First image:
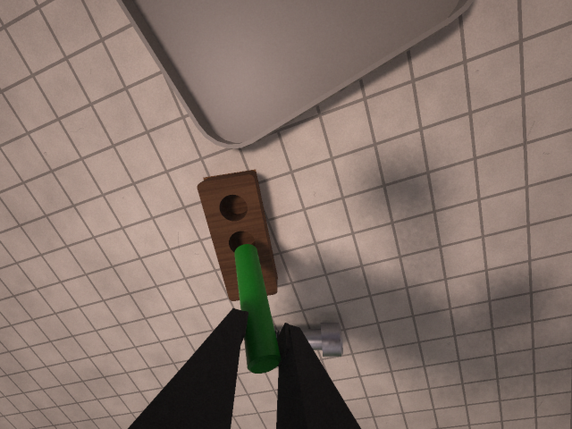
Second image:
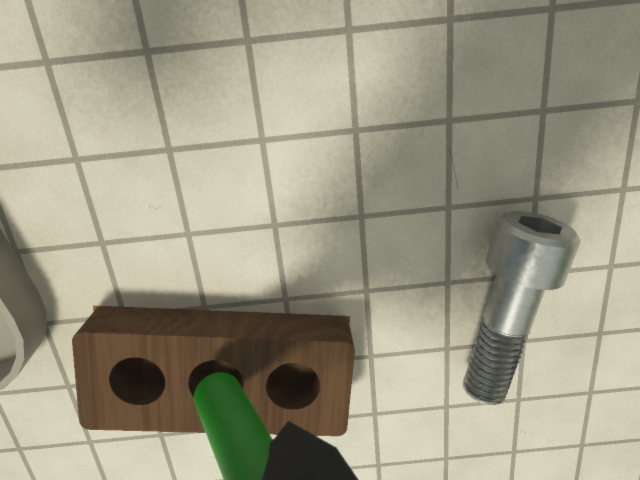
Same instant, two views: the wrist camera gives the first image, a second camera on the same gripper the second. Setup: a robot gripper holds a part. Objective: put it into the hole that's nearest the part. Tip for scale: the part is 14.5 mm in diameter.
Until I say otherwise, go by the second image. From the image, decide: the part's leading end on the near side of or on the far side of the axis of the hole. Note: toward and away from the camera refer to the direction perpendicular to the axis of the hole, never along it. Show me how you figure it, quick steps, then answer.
The second image: tip at [216, 393], hole at [215, 384]
The first image: tip at [245, 251], hole at [242, 243]
Let g be the gap along the axis, d the offset away from the second image's camera, and s the offset to the right in the second image
s ≈ 1.0 mm
In the second image it looks 2.6 mm out along the axis: 0.56 g + 0.83 d = 2.6
In the first image it looks 3.6 mm across the axis (right is positive): -0.96 d + 0.28 s = 3.6
Solving: g = 9.8 mm, d = -3.5 mm
Answer: Near side
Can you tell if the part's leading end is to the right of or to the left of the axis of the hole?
Right
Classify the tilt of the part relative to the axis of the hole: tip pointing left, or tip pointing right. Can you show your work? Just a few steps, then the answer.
Tip at [216, 393]
30 mm back along its center line: [240, 442]
If it were straight, that would be at [200, 461]
The difference has a component of 34.8 px right
At about 3.89 px/mm, that's 34.8 / 3.89 = 8.9 mm
Its rear end leans asin(8.9 / 30) = 17° that way, so its tip points left
Answer: Left
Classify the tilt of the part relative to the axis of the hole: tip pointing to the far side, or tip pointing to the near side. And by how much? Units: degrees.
Far side, 13°
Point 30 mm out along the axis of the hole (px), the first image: [235, 265]
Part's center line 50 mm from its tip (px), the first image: [257, 322]
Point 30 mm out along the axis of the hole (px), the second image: [200, 446]
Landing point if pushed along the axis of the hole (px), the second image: [221, 375]
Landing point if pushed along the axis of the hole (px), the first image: [247, 244]
